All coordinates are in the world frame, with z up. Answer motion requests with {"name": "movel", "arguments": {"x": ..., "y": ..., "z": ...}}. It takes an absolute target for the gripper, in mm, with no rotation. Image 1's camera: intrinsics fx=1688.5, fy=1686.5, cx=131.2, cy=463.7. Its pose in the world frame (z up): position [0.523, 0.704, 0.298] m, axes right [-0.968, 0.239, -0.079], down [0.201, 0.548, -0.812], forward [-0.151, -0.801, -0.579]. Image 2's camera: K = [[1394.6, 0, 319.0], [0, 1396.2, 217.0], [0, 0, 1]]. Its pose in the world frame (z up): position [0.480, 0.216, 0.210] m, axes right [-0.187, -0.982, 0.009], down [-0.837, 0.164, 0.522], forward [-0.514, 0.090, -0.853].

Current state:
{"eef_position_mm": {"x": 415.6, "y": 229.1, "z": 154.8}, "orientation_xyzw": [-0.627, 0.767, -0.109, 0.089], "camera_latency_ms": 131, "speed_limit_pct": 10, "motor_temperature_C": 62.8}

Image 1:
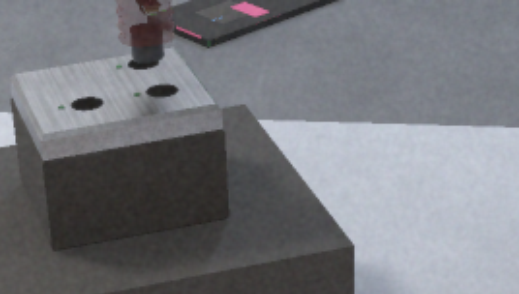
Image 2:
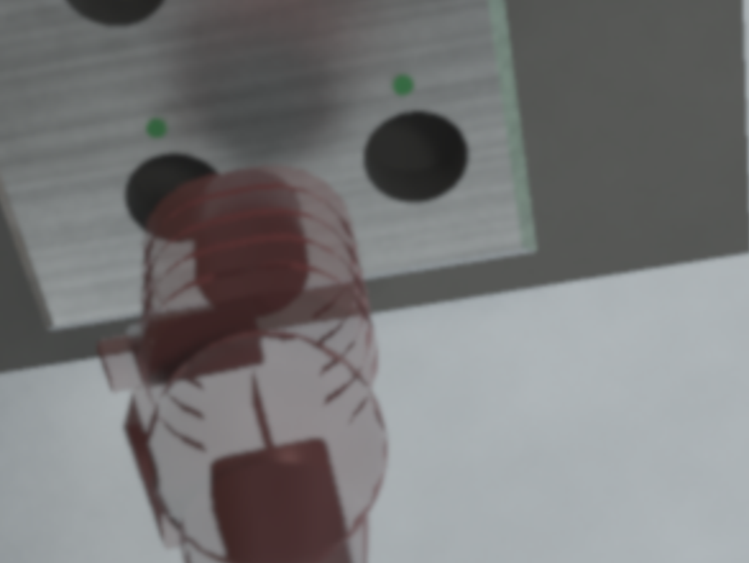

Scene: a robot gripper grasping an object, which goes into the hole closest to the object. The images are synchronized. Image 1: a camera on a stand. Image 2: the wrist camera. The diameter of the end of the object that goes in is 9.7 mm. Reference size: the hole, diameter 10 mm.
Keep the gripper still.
{"name": "movel", "arguments": {"x": 415.6, "y": 229.1, "z": 154.8}}
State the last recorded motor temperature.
62.8 C
